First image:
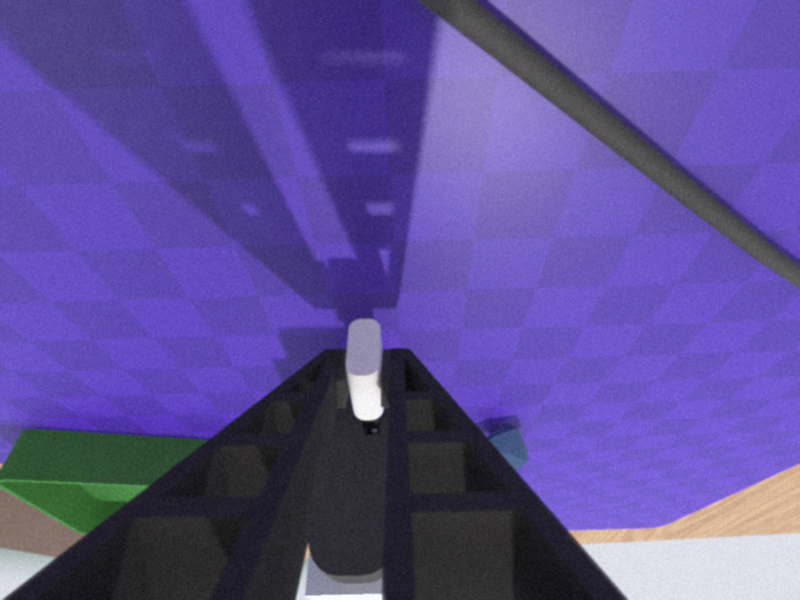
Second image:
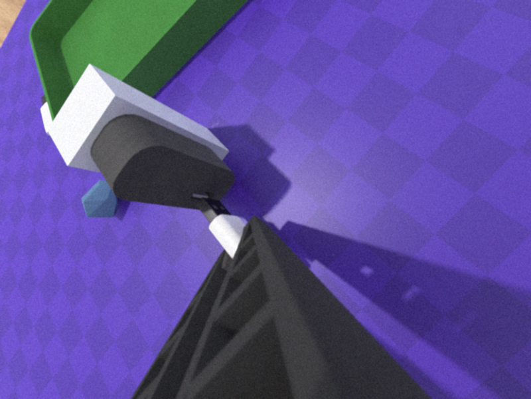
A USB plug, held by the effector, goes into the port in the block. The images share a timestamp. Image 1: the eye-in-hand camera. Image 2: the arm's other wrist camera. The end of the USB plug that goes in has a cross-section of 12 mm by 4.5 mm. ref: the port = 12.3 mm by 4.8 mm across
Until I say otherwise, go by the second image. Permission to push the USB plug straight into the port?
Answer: Yes. It's lined up and straight, so slide it straight in.
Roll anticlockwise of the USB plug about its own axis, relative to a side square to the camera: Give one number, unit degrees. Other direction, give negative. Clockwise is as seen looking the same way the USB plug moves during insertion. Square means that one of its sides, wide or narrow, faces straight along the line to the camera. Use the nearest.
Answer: 23.8
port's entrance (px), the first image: (372, 415)
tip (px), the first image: (371, 410)
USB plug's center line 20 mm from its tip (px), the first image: (367, 378)
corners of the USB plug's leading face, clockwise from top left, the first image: (365, 391), (379, 391), (378, 429), (363, 429)
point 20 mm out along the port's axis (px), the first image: (368, 385)
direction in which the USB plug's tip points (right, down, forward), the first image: [-0.01, 0.64, 0.77]
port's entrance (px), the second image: (202, 196)
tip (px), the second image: (207, 202)
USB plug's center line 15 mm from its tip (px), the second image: (228, 227)
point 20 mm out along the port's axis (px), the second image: (230, 229)
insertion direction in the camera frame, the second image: [-0.64, -0.65, 0.41]
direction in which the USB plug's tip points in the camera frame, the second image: [-0.64, -0.65, 0.41]
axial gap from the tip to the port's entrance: 3.8 mm
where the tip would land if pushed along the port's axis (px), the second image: (202, 196)
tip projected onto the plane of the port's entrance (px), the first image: (372, 415)
